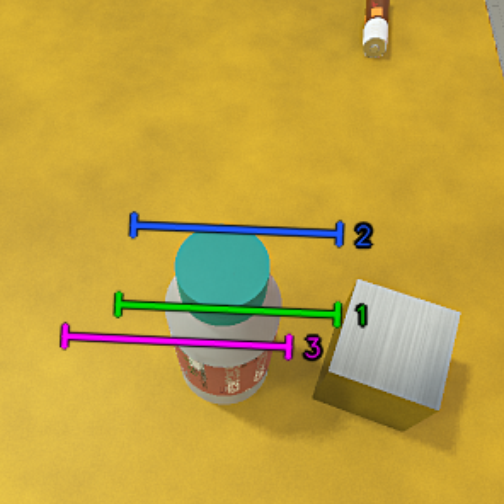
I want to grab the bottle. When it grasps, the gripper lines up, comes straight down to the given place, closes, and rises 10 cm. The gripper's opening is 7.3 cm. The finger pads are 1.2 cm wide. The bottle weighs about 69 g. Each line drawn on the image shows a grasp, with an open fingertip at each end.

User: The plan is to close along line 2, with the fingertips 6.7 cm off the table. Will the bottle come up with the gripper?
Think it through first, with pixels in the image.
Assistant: Open fingertips: (133, 225) and (339, 234)
Way in: clear.
Between the pads: nothing. They close 0.4 cm to the side of it.
Answer: No.
